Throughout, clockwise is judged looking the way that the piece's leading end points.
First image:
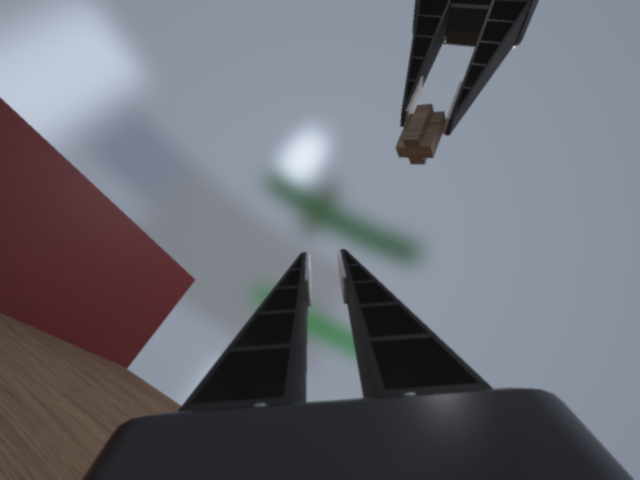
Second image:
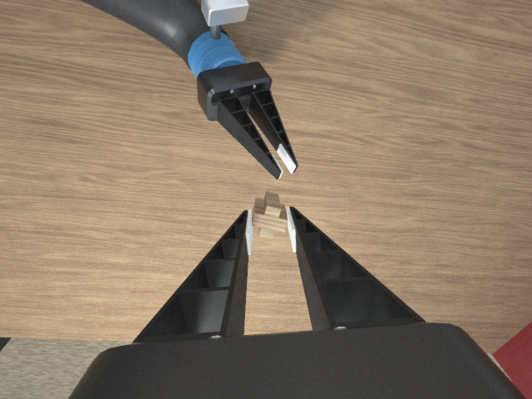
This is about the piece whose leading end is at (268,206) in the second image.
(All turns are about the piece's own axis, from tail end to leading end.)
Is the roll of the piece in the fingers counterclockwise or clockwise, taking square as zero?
clockwise
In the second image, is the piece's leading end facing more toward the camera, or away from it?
away
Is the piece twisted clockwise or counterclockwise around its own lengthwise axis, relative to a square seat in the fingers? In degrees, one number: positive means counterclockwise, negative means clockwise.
-18
